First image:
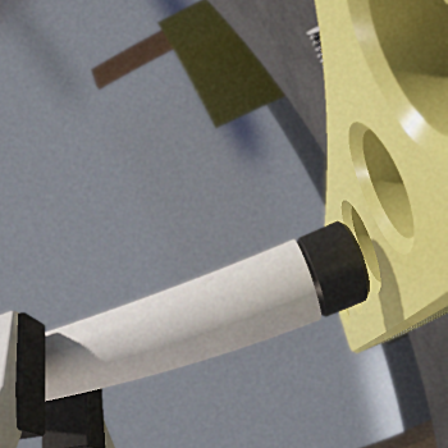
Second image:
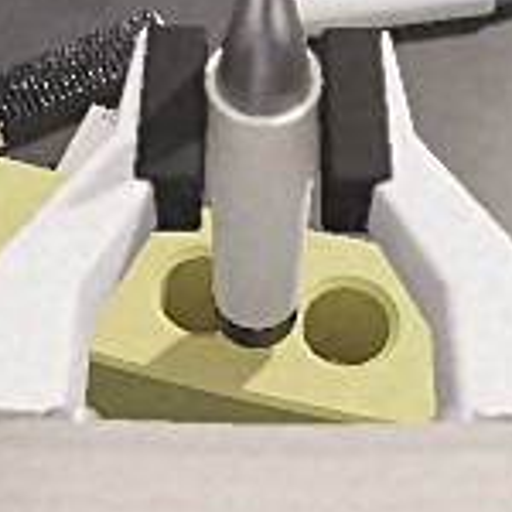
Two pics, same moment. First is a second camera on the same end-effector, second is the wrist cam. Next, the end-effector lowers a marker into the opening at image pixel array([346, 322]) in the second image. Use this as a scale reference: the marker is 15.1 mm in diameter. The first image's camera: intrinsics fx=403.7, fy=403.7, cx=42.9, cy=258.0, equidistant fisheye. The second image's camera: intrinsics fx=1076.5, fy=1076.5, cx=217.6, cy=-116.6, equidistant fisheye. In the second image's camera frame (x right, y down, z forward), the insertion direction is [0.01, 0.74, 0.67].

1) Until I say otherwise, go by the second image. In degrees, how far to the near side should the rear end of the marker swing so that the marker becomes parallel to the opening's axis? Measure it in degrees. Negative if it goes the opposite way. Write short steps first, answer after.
Leading end at x=256, y=314
50 mm back along its center line: x=261, y=168
If it were straight, that would be at x=261, y=168
The difference has a component of 0.0 px to the far side
At about 5.74 px/mm, that's 0.0 / 5.74 = 0.0 mm
Its rear end leans asin(0.0 / 50) = 0° that way
Answer: 0
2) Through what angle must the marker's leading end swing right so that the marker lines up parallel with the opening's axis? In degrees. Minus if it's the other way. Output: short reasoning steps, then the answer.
Leading end at x=256, y=314
50 mm back along its center line: x=261, y=168
If it were straight, that would be at x=261, y=168
The difference has a component of 0.0 px left
At about 6.89 px/mm, that's 0.0 / 6.89 = 0.0 mm
Its rear end leans asin(0.0 / 50) = 0° that way
Answer: 0
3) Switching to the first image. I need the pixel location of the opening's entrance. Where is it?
x=380, y=188
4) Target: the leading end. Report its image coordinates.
x=355, y=258
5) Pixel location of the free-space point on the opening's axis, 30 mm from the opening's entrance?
x=204, y=263
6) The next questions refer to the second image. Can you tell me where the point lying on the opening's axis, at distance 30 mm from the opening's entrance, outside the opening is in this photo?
x=361, y=246
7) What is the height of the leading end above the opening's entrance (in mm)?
4.7 mm
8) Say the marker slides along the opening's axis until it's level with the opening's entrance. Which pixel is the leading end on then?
x=255, y=324
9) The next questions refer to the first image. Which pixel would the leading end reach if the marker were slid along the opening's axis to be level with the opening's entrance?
x=377, y=249
